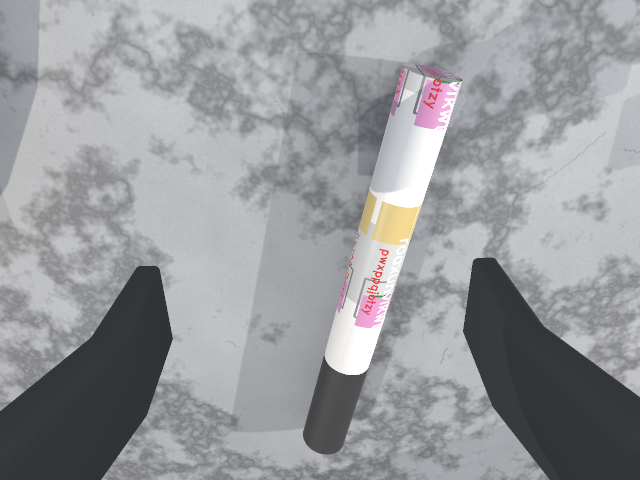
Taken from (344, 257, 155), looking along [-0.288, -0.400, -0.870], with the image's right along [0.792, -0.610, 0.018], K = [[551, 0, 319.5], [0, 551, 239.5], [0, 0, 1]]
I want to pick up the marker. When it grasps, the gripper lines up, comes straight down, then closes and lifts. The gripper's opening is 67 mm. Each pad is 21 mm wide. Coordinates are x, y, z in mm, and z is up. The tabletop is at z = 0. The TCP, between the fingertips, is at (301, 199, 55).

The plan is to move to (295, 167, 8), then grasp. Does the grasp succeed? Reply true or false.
true
